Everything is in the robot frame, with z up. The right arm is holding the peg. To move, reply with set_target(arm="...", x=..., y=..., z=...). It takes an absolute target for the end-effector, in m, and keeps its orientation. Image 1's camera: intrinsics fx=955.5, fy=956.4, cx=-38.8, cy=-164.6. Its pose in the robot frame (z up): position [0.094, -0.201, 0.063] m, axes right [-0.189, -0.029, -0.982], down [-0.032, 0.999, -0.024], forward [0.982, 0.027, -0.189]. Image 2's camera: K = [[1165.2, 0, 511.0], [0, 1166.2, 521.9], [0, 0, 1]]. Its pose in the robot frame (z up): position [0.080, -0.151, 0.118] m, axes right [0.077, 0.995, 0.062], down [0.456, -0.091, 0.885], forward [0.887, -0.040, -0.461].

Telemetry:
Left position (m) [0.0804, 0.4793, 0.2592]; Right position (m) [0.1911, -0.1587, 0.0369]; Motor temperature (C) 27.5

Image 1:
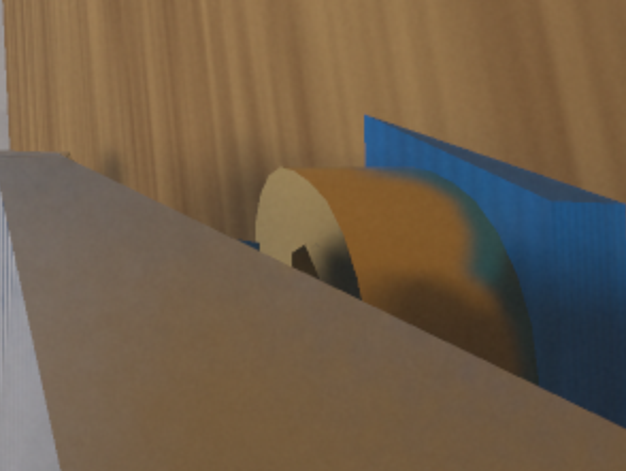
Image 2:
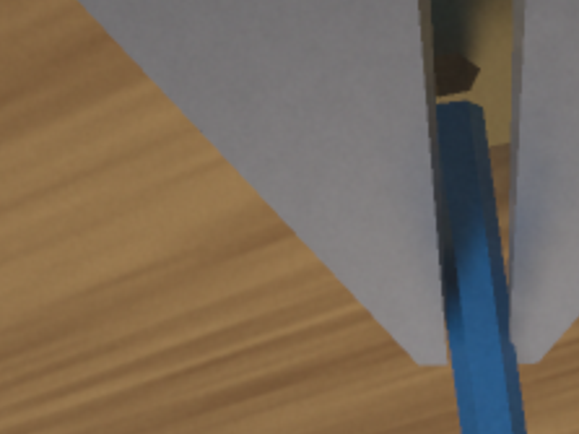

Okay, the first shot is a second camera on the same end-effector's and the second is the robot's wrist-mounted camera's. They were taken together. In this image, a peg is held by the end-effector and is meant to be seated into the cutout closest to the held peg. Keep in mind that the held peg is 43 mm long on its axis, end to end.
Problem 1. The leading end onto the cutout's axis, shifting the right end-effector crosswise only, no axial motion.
set_target(arm="right", x=0.1899, y=-0.1586, z=0.0371)
